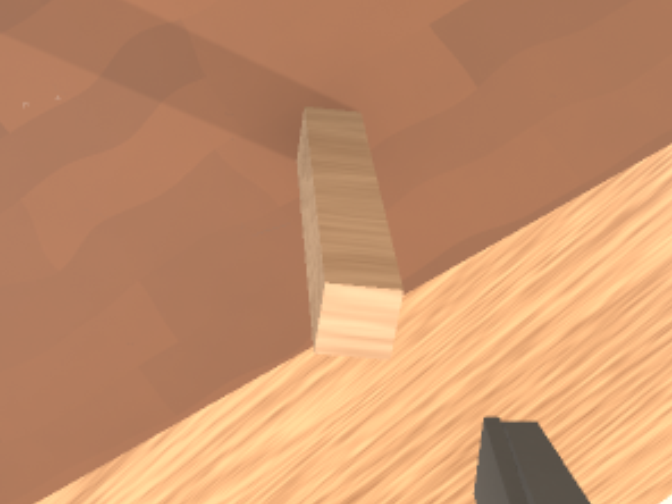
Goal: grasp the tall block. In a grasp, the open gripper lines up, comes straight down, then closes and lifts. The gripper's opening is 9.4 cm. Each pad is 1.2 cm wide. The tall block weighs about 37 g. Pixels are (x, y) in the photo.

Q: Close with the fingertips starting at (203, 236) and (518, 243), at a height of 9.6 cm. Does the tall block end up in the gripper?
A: Yes.
